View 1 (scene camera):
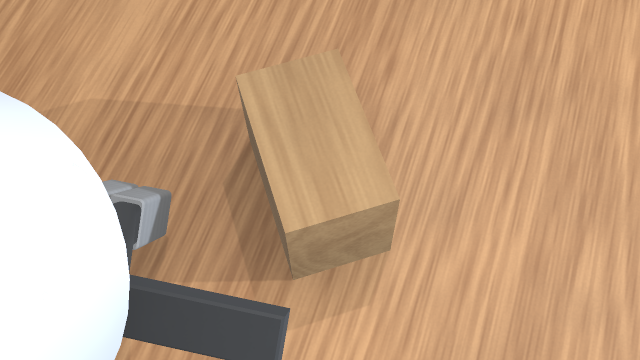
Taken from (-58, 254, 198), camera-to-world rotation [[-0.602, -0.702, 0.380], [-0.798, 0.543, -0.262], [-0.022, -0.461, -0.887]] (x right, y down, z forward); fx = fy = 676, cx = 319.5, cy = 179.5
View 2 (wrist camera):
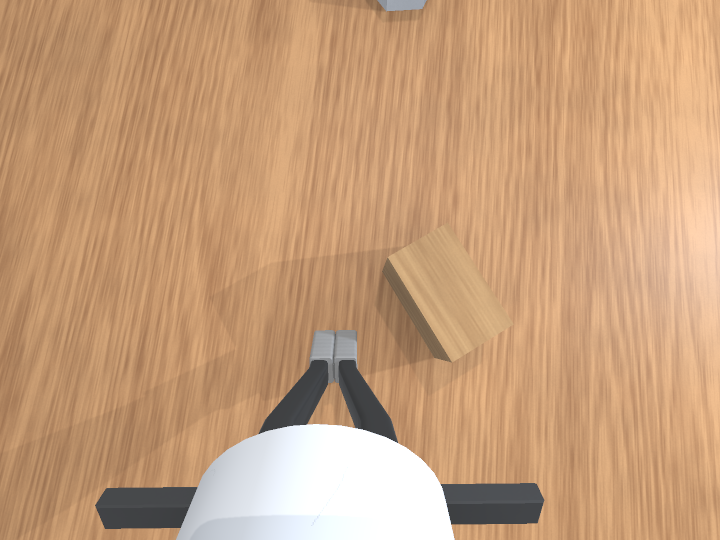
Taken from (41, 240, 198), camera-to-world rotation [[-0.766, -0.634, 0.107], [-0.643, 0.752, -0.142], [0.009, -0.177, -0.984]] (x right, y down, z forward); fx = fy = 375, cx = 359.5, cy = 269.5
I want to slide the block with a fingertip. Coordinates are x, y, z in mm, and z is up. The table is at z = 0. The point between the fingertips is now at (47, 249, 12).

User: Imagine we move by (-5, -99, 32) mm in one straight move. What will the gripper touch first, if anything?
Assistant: The block

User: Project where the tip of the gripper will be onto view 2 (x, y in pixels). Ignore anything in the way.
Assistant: (487, 175)

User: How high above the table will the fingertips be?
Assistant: 45 mm

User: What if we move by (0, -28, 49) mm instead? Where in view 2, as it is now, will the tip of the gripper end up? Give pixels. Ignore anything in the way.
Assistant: (377, 285)

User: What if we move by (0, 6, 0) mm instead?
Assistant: (327, 351)

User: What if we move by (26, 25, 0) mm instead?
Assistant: (261, 347)

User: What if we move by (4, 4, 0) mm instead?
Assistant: (324, 344)
